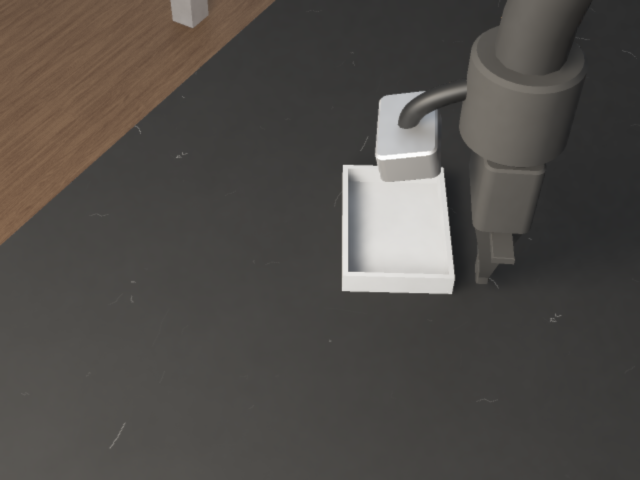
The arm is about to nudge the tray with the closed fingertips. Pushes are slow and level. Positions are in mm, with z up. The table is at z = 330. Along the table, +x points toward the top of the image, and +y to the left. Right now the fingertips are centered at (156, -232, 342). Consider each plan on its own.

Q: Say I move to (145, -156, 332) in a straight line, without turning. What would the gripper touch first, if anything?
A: The tray

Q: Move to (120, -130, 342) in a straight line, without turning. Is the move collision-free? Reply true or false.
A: false

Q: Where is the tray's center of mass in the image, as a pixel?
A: (394, 229)

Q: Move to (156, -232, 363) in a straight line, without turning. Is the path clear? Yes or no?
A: Yes

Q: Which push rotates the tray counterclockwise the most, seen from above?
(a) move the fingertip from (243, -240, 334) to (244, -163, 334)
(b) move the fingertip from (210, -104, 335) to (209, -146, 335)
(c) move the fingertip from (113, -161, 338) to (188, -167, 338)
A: (a)

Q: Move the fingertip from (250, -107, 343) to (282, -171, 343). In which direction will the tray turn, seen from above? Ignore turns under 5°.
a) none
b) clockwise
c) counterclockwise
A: b

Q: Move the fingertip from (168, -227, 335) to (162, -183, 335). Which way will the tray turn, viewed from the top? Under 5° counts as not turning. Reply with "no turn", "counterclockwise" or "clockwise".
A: clockwise

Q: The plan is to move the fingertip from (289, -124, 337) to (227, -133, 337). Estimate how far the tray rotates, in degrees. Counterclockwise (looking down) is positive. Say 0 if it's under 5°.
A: 21

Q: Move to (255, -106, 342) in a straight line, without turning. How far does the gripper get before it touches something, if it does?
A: About 22 mm

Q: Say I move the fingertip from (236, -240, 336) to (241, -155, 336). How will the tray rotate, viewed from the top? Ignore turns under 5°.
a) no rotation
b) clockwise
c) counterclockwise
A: c

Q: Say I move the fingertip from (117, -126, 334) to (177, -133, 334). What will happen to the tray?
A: It slides, and turns clockwise by about 15° (seen from above).

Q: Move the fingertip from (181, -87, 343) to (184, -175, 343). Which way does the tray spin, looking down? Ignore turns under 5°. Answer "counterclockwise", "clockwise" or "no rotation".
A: counterclockwise

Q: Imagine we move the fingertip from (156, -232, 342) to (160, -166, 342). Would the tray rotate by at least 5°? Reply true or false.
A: true

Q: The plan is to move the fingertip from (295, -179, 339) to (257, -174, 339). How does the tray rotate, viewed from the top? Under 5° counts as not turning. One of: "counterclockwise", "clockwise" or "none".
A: none

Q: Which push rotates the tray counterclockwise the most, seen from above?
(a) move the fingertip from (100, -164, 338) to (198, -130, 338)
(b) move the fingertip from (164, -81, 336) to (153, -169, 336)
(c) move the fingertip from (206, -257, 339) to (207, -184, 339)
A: (b)

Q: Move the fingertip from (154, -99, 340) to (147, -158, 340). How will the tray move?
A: It slides, and turns counterclockwise by about 25° (seen from above).
